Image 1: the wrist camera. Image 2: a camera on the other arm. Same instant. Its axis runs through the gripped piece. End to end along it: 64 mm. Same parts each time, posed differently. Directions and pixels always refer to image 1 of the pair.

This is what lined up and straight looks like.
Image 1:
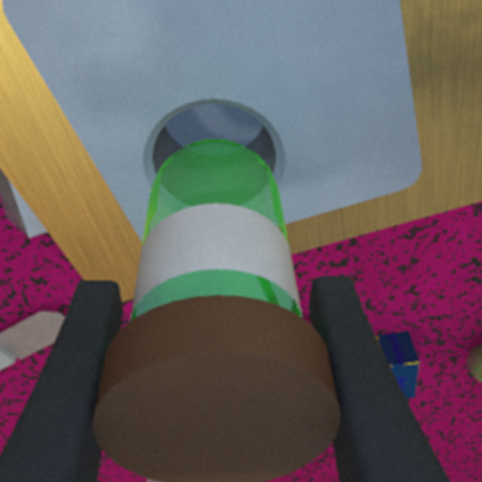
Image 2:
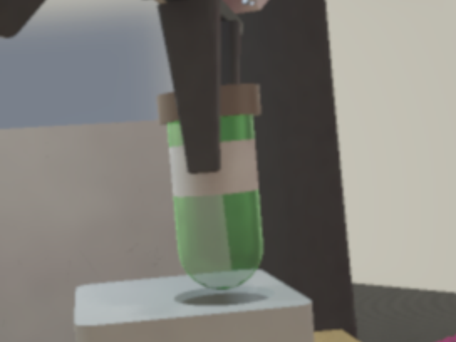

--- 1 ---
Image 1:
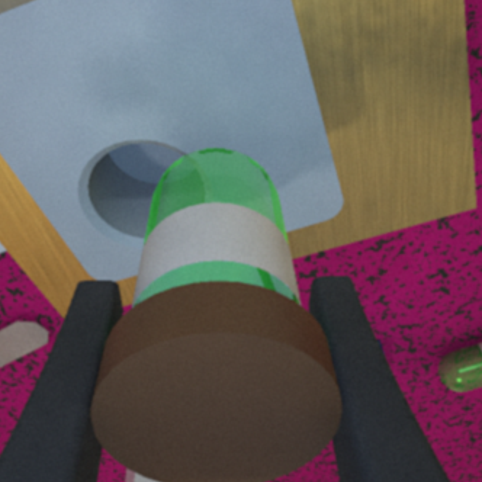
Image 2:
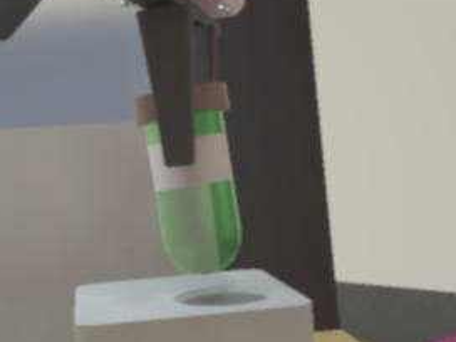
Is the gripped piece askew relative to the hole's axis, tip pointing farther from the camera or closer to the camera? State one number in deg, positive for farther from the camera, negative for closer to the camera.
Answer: +4.3
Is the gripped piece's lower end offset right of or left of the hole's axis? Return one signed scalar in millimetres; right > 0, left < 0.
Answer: +16
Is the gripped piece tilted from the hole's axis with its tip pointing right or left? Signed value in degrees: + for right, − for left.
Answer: +0.7
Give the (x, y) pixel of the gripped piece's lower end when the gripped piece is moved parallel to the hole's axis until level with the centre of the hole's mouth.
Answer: [215, 171]

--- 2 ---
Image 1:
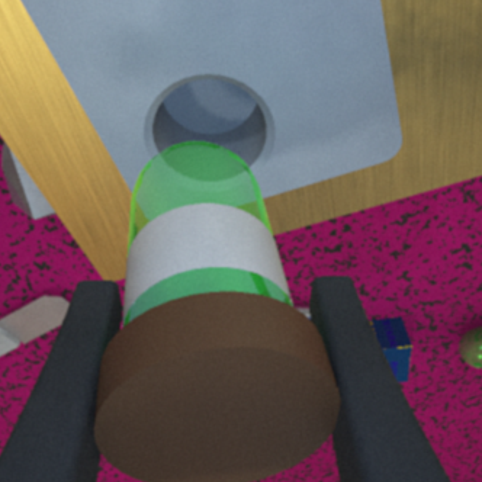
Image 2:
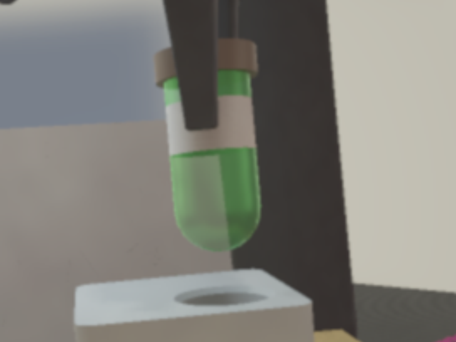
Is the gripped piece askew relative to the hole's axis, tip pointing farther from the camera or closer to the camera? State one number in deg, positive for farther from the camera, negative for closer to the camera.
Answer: +1.2
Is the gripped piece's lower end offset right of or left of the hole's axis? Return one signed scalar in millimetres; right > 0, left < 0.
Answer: -4
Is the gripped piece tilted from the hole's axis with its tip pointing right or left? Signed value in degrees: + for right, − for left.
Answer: -4.5
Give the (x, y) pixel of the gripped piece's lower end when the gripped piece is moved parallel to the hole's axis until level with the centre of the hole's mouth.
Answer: [195, 140]

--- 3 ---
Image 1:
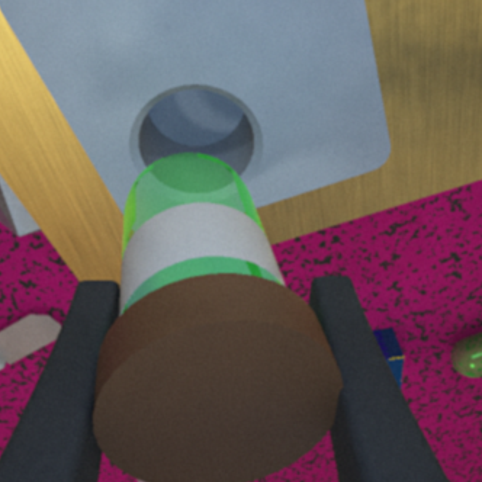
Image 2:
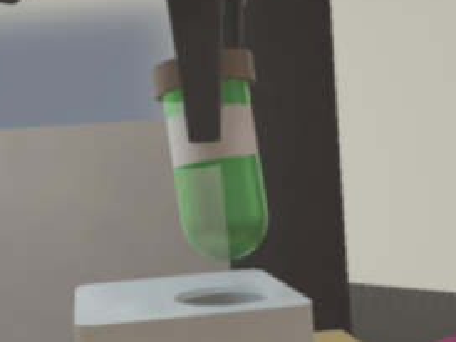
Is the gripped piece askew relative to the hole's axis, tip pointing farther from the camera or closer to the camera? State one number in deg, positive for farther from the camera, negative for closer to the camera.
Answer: +5.0
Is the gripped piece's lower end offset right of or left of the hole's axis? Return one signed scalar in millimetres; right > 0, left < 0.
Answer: -3
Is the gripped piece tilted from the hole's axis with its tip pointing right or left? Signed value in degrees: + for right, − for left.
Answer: -4.9
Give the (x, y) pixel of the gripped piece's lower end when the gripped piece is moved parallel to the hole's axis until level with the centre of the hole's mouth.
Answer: [185, 161]

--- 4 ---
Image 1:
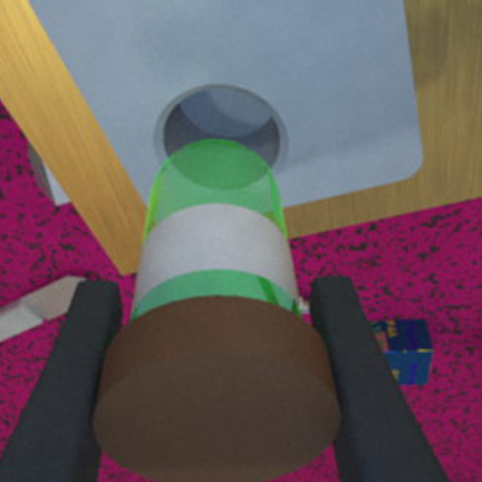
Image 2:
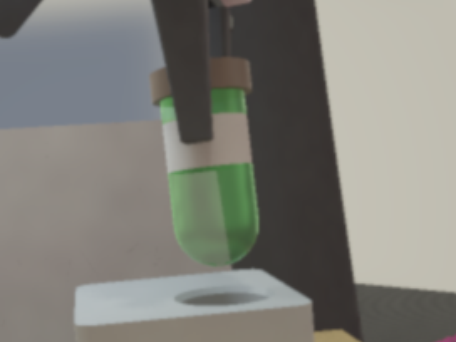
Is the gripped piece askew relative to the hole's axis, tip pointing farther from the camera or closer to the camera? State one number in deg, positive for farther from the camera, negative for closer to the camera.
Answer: +3.2
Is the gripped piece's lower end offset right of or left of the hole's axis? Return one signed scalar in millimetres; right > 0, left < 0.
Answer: -1
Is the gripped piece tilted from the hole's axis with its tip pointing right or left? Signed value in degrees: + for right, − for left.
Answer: -4.5
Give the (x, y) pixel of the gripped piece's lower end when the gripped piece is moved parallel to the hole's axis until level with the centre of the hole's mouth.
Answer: [218, 146]
